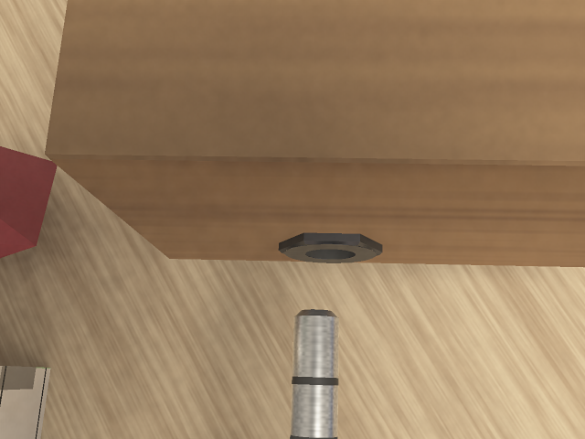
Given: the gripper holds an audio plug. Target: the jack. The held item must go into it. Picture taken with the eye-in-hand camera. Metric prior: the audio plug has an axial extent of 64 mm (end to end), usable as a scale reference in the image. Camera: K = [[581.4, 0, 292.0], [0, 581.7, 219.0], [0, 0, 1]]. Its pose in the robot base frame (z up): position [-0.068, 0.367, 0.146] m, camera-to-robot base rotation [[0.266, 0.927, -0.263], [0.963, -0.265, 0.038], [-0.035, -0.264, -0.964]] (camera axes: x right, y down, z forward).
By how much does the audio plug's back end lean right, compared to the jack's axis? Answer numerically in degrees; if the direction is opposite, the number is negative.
0
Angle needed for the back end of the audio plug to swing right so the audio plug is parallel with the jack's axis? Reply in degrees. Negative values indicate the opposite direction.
0
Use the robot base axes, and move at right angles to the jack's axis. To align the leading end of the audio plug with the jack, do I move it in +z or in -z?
+z
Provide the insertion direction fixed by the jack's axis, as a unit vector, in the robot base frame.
[-0.96, 0.29, 0.00]
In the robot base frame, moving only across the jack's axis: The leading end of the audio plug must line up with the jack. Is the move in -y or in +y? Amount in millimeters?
+y, 1.7 mm
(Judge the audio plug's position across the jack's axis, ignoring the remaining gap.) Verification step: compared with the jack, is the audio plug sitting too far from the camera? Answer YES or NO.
YES
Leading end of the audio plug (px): [316, 311]
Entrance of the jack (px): [330, 254]
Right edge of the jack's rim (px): [355, 254]
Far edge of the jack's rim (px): [330, 259]
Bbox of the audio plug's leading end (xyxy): [301, 309, 332, 313]
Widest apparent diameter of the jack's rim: 50 px
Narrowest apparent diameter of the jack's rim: 10 px
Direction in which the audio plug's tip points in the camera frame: [0.03, -0.96, 0.27]
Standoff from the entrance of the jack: 7.6 mm
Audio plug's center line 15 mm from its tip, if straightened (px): [314, 423]
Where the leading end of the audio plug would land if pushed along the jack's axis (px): [317, 258]
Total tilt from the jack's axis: 0 degrees
